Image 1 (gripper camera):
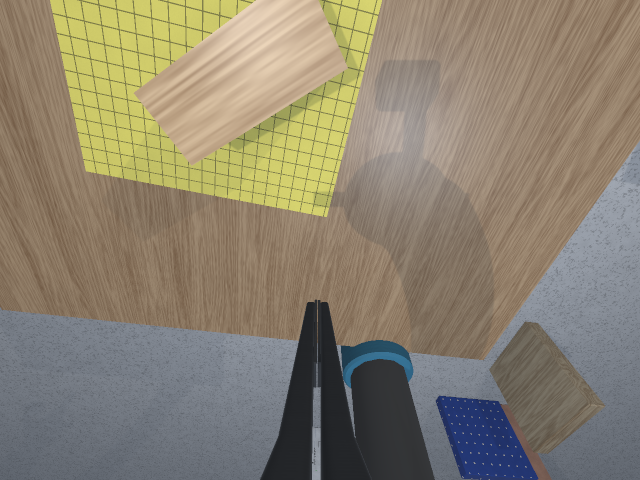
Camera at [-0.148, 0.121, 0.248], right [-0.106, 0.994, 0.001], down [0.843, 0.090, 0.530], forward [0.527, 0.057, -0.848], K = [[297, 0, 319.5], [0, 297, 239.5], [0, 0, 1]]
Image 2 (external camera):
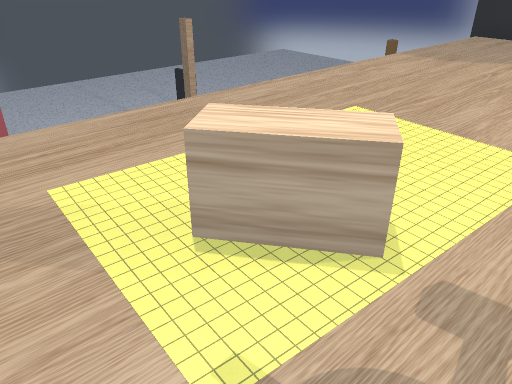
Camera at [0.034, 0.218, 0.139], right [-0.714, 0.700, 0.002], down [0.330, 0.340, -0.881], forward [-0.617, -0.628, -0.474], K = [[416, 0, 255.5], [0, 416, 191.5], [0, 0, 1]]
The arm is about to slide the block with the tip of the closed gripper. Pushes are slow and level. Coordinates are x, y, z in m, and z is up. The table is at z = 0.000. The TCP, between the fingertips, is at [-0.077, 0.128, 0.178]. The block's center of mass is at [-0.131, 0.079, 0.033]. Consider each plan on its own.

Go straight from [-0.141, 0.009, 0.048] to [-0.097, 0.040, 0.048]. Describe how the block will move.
It slides, and turns counterclockwise by about 25° (seen from above).

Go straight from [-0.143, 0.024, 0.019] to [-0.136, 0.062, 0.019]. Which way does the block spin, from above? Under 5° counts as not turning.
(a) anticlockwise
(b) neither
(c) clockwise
a

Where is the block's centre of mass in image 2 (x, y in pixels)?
[291, 176]

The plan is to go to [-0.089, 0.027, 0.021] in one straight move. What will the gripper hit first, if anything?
The block

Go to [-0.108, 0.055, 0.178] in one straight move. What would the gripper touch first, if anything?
Nothing

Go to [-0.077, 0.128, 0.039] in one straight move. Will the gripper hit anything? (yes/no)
no
